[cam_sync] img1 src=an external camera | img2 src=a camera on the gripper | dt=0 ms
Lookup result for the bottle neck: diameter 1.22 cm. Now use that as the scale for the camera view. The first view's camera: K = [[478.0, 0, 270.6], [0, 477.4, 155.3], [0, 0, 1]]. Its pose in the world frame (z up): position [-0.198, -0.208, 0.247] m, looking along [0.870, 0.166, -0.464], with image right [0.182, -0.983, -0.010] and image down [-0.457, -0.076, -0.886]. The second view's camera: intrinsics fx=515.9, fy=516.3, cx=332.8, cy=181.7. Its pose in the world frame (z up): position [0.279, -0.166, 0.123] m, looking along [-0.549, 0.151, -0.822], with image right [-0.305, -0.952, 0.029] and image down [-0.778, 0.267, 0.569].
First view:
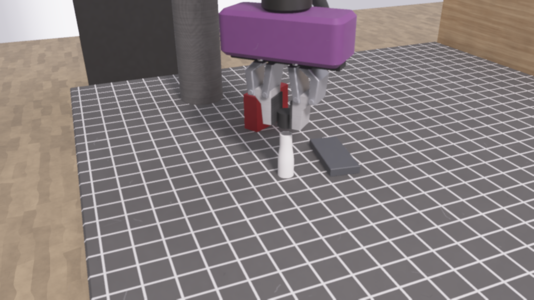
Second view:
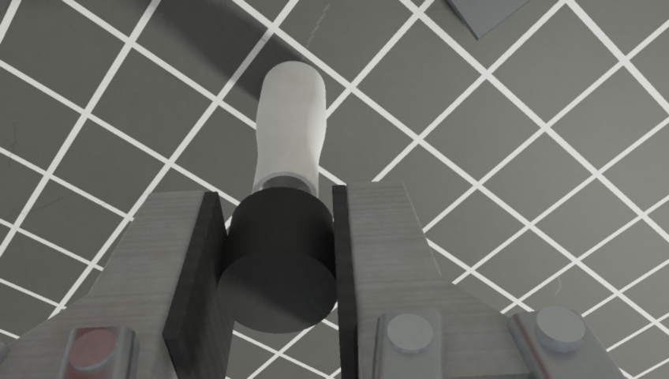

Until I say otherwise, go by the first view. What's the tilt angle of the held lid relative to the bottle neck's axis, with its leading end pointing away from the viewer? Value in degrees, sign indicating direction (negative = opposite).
+0.2
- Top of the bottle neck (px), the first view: (285, 133)
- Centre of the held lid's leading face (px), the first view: (286, 125)
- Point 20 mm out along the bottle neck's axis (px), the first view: (286, 114)
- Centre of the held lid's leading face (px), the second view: (282, 227)
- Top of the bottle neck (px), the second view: (285, 198)
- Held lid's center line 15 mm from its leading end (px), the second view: (278, 293)
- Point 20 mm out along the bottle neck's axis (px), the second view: (278, 275)
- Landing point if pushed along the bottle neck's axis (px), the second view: (285, 197)
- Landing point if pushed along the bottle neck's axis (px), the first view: (286, 133)
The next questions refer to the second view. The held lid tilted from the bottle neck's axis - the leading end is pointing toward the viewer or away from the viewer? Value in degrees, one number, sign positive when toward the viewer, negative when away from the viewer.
-0.1
